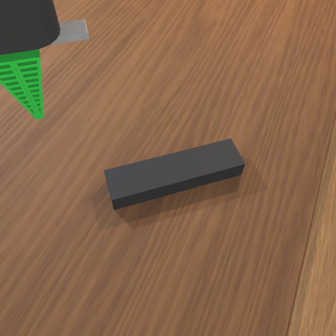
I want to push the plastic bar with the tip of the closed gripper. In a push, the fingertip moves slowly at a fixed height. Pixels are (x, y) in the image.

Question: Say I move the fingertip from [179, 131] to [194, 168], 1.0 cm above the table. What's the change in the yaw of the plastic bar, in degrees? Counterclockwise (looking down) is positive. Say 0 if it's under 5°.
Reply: -19
